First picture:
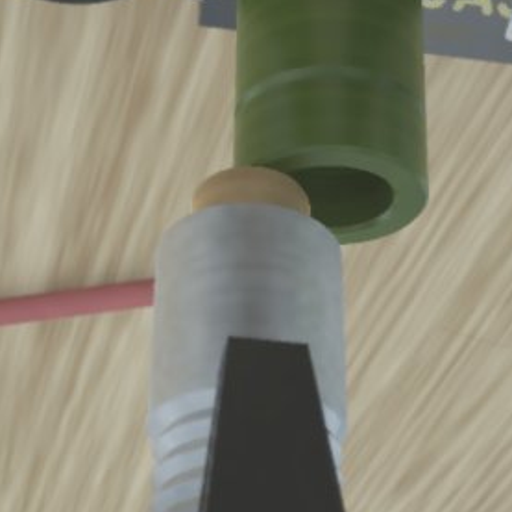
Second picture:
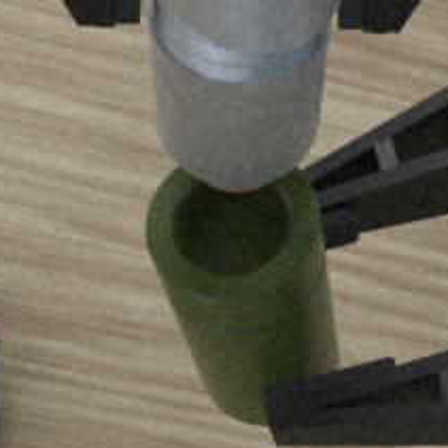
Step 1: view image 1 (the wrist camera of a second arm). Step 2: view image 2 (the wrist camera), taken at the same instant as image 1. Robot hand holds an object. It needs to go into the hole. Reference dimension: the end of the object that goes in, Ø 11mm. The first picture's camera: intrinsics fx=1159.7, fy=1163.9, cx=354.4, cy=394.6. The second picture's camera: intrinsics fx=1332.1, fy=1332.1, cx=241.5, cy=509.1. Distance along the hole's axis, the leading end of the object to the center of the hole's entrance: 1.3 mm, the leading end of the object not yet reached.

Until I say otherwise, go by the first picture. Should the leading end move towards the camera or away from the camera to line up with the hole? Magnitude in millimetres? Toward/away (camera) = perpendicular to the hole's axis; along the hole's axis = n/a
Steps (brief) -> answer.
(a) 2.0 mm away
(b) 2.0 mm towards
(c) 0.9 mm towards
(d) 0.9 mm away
The first picture: leading end at (250, 201), hole at (330, 201)
The second picture: leading end at (236, 149), hole at (231, 221)
Let g be the gap along the axis, d the offset away from the first picture's camera, and s the offset to the right in the first picture
s ≈ -7.6 mm
In the first picture it looks 0.0 mm out along the axis: 0.87 g + 0.49 d + 0.02 s = 0.0
In the second picture it looks 2.5 mm across the axis (right is positive): -1.0 d - 0.06 s = 2.5
Solving: g = 1.3 mm, d = -2.0 mm
So: a
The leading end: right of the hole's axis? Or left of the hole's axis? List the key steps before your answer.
Leading end at (250, 201), hole at (330, 201)
Gap along the axis ≈ 1.3 mm
Pushed straight in, it lands at (251, 189)
Its miss has a component of 79.7 px left
Scale that way ≈ 10.53 px/mm
Offset = 79.7 / 10.53 = 7.6 mm
So: left
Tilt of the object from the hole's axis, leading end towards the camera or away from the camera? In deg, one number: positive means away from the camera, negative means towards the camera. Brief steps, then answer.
Leading end at (250, 201)
10 mm back along its center line: (249, 292)
If it were straight, that would be at (248, 299)
The difference has a component of 6.4 px towards the camera
At about 4.63 px/mm, that's 6.4 / 4.63 = 1.4 mm
Its back end leans asin(1.4 / 10) = 8° that way, so its leading end points away from the camera
So: 8
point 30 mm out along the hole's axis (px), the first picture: (331, 506)
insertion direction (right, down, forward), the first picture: [-0.01, -0.94, 0.34]
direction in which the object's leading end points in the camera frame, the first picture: [-0.03, -0.89, 0.46]
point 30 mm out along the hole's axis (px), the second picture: (186, 51)
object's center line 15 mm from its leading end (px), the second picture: (238, 65)
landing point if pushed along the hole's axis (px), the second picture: (238, 156)
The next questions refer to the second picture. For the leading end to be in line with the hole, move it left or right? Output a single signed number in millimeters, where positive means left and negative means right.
2.4
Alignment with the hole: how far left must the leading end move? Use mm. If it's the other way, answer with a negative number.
2.4
